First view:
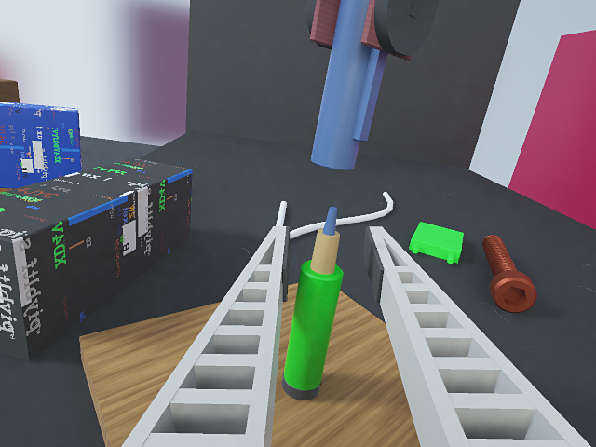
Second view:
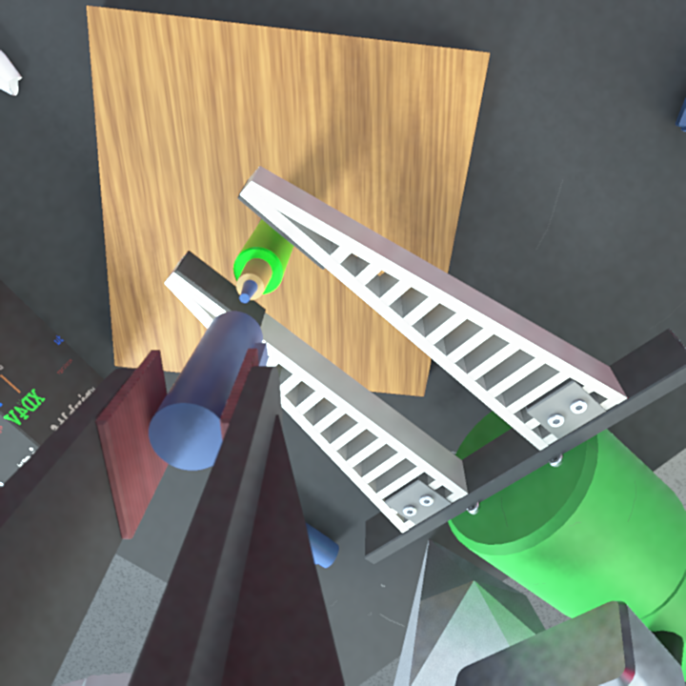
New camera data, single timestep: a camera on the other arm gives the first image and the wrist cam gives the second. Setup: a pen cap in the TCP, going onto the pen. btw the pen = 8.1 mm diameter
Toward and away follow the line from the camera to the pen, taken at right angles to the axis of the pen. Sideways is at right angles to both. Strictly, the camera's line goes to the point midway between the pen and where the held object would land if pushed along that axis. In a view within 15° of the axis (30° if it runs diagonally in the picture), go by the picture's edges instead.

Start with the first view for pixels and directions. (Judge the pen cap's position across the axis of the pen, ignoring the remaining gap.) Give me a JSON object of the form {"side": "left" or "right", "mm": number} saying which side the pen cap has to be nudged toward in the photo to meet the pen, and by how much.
{"side": "right", "mm": 2.7}
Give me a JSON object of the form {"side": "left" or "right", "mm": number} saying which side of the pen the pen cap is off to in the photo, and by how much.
{"side": "left", "mm": 2.7}
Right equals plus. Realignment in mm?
2.7 mm
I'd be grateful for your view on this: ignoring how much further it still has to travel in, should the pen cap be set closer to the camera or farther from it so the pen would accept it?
farther
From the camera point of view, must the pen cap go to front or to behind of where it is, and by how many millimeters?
To behind, 3.2 mm
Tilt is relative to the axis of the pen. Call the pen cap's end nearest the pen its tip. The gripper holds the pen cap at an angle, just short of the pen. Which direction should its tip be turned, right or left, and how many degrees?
Right, 1.8 degrees
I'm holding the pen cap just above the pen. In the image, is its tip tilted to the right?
No
